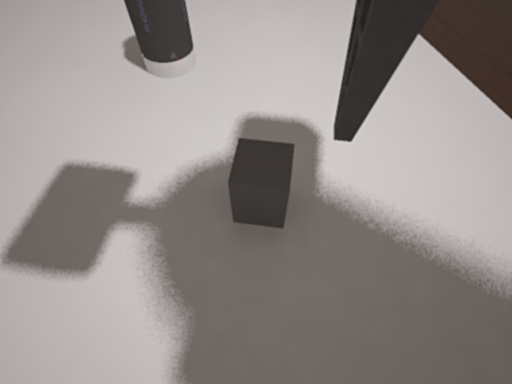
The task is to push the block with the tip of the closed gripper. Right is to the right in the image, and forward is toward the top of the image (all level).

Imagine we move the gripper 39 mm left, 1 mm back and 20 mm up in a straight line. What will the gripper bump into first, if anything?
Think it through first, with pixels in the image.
Path of the gripper's tip: (342, 133) to (242, 94)
Height above the table: 79 mm to 98 mm
Nothing is in the way.
Answer: Nothing
